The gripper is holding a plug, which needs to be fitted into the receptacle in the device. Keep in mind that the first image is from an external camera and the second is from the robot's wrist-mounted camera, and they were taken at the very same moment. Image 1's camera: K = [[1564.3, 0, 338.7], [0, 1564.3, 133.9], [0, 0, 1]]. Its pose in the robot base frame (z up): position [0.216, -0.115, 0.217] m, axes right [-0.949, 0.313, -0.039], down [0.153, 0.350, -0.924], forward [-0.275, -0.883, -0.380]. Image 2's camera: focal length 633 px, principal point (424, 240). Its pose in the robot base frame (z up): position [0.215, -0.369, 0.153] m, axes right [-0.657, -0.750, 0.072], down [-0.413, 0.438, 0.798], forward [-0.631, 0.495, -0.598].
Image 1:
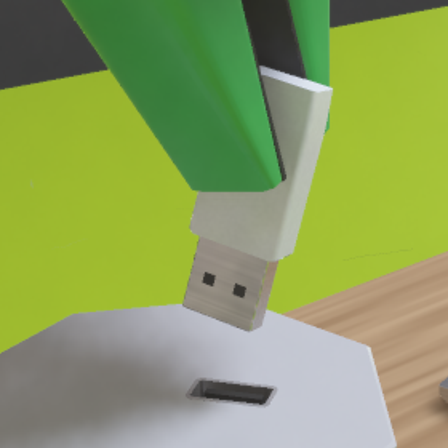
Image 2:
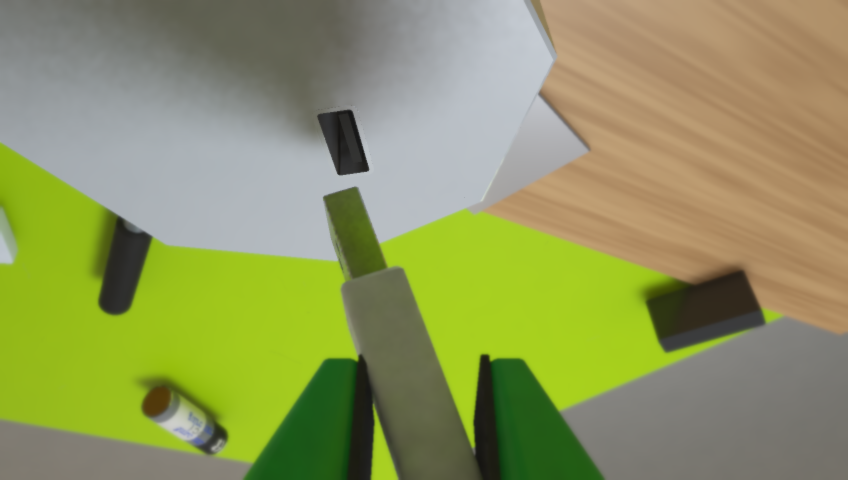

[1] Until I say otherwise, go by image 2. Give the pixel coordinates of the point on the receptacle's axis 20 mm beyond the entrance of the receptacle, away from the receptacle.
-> (344, 258)
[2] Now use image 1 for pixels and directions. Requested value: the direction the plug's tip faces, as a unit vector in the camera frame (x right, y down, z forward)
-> [-0.25, 0.95, 0.19]
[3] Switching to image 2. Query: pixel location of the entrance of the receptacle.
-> (344, 144)
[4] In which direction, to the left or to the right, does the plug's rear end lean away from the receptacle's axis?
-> Right
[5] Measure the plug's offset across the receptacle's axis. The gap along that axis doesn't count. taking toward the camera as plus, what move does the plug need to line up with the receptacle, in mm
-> -0.7 mm
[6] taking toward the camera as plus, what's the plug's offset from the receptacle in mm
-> +0.7 mm
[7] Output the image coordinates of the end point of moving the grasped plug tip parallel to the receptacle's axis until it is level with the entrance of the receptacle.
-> (343, 140)
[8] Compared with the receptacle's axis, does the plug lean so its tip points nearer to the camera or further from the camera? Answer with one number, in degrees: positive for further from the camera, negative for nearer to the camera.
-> -10
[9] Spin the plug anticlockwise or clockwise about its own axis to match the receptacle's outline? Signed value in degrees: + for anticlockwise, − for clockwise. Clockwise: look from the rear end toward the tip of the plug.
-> 7
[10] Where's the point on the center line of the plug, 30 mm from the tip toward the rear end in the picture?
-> (423, 440)
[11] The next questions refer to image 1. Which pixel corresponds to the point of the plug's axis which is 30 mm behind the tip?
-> (268, 131)
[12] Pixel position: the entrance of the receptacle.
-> (231, 392)
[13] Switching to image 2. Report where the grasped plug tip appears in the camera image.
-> (343, 213)
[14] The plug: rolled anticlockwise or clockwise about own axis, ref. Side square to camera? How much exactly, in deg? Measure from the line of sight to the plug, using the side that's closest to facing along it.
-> Clockwise, 5°
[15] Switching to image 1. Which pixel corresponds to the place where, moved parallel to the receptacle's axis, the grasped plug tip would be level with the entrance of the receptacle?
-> (227, 391)
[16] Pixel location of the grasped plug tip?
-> (221, 316)
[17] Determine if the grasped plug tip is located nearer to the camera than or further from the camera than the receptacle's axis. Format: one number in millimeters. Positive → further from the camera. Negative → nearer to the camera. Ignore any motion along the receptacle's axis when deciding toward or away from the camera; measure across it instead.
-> 0.3
